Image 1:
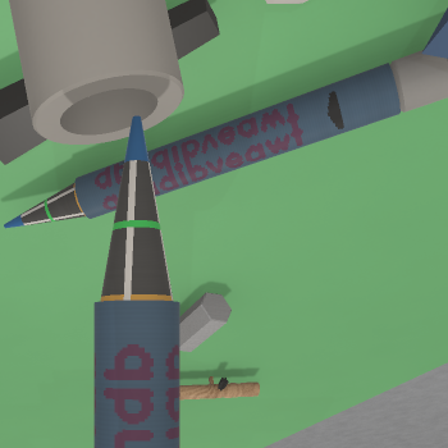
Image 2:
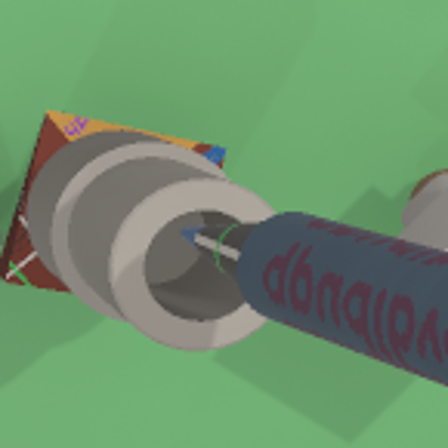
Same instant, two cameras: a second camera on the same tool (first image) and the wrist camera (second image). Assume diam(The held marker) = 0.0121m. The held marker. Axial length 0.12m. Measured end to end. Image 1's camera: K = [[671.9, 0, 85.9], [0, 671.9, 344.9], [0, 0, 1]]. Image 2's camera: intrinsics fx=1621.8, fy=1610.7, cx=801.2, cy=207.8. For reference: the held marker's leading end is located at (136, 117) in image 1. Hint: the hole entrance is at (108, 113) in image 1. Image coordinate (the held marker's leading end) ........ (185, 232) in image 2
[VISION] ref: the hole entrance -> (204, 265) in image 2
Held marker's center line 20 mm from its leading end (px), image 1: (136, 258)
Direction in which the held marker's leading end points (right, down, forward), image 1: [0.00, -1.00, 0.00]
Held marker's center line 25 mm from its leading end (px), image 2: (284, 264)
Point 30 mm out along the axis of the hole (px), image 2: (269, 306)
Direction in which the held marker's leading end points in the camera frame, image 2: [-0.70, -0.13, 0.70]
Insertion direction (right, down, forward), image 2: [-0.54, -0.11, 0.84]
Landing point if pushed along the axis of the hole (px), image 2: (185, 232)
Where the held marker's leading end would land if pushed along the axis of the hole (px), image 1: (136, 115)

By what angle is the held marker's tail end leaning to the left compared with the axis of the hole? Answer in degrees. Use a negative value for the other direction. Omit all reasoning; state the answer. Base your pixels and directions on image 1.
11

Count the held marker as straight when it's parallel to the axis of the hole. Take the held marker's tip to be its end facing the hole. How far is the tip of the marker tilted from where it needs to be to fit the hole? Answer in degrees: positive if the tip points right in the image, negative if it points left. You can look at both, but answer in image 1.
+11°

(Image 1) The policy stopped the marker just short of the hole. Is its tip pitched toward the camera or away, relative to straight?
Its tip is pitched toward the camera.

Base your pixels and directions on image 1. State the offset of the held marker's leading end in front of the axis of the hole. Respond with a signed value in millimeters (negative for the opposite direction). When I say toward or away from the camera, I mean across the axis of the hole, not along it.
-3.0

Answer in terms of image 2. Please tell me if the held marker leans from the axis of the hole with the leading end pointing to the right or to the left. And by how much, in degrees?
12 deg left

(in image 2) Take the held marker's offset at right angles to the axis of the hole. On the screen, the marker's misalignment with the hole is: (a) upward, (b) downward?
(a) upward
